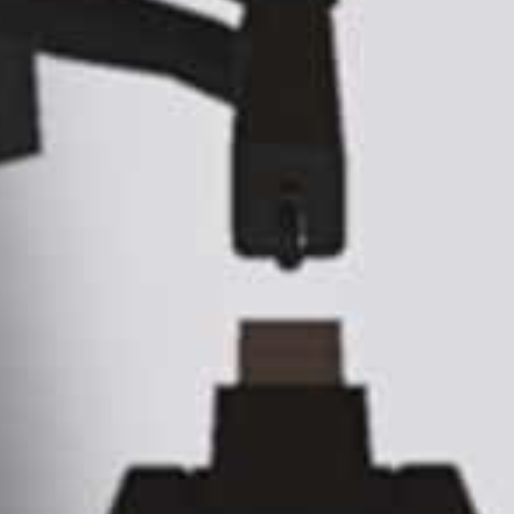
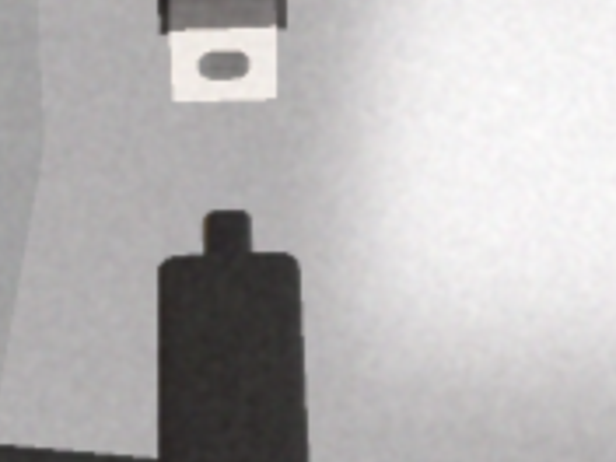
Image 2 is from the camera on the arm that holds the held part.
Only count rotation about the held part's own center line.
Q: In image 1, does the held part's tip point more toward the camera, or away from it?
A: Toward
